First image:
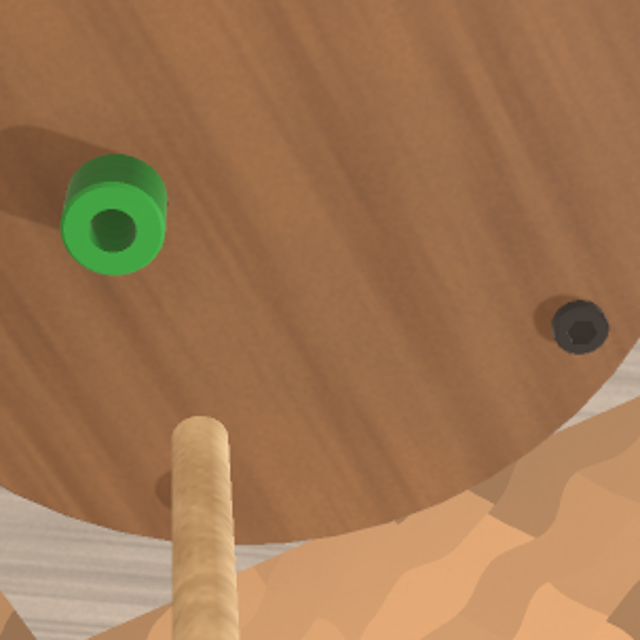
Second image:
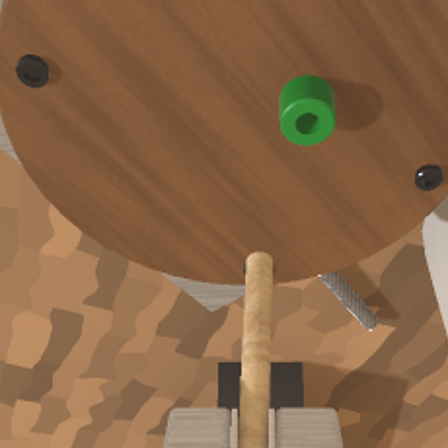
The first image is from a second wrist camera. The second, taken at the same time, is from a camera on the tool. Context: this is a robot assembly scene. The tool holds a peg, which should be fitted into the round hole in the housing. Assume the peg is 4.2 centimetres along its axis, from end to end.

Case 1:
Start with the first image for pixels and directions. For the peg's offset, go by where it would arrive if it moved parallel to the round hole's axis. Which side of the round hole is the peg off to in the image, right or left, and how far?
Right, 9.7 mm
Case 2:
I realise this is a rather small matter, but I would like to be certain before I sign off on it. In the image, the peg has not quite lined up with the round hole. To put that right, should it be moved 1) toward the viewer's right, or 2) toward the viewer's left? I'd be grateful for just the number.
2
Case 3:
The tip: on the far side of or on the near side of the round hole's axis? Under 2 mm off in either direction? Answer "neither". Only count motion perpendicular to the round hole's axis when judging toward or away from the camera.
neither
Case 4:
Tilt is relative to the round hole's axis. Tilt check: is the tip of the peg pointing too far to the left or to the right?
left
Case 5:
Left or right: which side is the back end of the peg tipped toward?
Right
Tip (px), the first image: (199, 437)
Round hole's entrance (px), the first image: (112, 230)
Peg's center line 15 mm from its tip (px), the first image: (203, 558)
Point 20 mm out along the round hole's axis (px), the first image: (98, 329)
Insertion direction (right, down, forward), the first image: [0.00, -0.36, 0.93]
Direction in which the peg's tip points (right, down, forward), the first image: [-0.03, -0.38, 0.92]
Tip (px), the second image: (259, 260)
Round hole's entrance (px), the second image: (307, 124)
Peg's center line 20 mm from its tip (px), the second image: (256, 350)
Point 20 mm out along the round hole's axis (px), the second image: (311, 196)
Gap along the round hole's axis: 3.55 cm
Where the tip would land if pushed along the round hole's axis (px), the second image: (259, 125)
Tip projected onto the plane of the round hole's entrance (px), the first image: (203, 241)
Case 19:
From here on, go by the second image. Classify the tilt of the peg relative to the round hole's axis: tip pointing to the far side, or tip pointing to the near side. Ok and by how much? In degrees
1 degree to the far side
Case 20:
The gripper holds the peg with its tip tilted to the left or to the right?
The tip is tilted to the right.
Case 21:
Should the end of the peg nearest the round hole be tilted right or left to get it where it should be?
left
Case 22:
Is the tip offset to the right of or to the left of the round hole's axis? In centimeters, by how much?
0.98 cm left
